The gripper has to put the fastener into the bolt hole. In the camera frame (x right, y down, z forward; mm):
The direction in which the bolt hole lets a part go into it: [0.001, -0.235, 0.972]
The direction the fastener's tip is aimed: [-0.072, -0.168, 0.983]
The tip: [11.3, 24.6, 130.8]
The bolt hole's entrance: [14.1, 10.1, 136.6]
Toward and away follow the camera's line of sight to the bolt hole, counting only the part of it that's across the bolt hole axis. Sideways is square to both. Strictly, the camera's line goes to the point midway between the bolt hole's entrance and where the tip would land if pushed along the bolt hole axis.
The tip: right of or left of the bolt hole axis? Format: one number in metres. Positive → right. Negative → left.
-0.0060
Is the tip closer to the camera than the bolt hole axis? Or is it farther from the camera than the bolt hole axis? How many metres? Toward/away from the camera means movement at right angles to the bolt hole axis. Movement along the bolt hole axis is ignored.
0.0116 m farther
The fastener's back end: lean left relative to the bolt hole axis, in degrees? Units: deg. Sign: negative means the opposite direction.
-5.1
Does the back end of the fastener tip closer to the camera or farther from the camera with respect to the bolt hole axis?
Closer
